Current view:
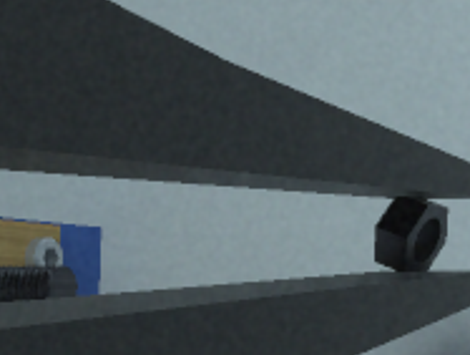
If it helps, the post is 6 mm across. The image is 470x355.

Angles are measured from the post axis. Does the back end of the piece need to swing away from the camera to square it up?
Yes

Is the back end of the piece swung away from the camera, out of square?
No

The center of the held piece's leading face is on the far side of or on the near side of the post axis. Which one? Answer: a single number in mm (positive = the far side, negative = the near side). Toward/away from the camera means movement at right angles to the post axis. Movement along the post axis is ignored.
2.7

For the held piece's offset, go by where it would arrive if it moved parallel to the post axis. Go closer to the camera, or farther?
Closer.

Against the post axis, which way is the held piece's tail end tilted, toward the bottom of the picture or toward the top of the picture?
down
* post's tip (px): (64, 287)
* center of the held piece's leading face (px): (395, 227)
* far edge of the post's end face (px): (78, 286)
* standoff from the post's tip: 45.4 mm
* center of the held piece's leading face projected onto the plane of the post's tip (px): (77, 230)
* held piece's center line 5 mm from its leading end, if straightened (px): (431, 227)
